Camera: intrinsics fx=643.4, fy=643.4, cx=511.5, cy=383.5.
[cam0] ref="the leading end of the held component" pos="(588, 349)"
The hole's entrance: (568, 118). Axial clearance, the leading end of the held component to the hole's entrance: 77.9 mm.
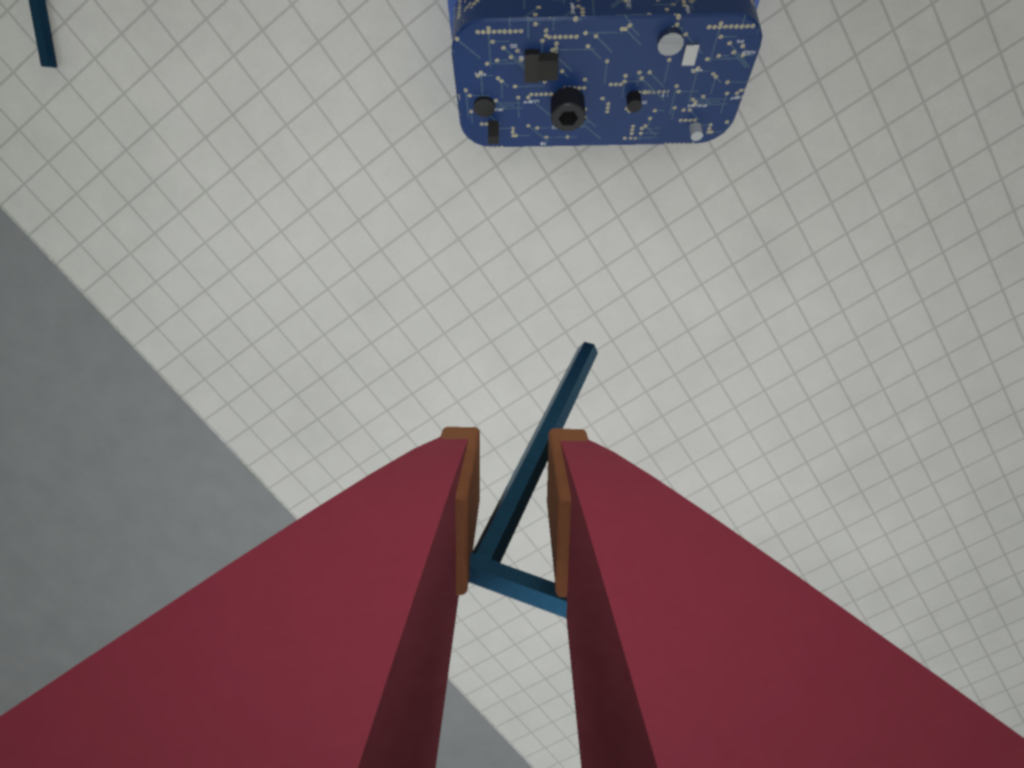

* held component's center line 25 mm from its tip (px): (558, 409)
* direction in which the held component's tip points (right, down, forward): [0.35, -0.56, 0.75]
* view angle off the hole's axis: 42°
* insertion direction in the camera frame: [0.00, -0.90, 0.44]
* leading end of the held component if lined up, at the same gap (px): (580, 347)
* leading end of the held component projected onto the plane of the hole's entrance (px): (574, 121)

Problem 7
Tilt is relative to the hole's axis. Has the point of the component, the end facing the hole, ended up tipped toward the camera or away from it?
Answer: Away from it

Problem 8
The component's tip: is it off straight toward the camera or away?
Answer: Away, by 30°.

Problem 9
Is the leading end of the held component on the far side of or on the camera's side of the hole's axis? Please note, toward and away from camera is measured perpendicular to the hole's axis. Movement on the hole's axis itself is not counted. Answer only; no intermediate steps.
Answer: far side

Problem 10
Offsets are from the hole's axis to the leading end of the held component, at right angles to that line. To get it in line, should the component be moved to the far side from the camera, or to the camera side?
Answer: To the camera side, 2 mm.

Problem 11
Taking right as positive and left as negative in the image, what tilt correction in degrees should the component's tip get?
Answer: -17°

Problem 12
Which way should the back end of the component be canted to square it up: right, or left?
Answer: It should be canted right.

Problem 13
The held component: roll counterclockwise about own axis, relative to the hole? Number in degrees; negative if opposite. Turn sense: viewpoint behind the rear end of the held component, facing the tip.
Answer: -1
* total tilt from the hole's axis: 34°
